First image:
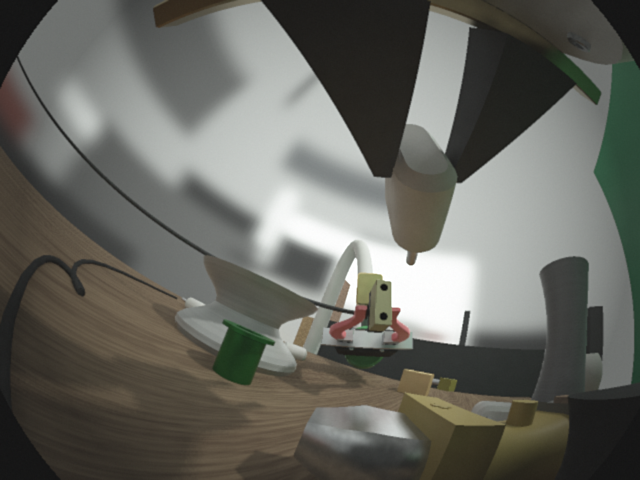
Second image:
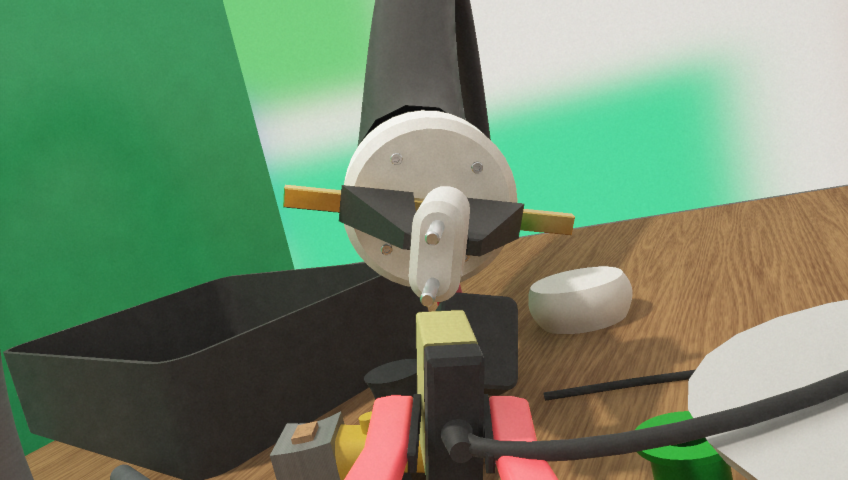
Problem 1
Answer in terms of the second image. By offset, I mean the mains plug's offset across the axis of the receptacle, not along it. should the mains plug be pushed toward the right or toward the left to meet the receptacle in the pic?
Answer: toward the left
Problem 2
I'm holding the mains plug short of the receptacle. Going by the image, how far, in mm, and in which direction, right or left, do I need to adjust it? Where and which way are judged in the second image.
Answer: 5 mm, left
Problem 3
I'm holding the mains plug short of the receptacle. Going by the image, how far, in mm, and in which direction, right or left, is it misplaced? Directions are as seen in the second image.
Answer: 5 mm, right
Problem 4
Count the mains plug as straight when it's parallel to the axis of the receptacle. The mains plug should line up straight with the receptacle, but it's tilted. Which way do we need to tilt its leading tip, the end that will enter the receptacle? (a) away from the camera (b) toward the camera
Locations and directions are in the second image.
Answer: a
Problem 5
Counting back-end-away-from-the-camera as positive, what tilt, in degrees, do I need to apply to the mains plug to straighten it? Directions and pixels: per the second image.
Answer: -4 degrees
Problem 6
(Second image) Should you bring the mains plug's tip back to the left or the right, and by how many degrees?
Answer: The right, 12°
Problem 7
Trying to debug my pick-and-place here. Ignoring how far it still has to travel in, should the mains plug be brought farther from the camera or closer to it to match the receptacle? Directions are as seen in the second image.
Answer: Farther
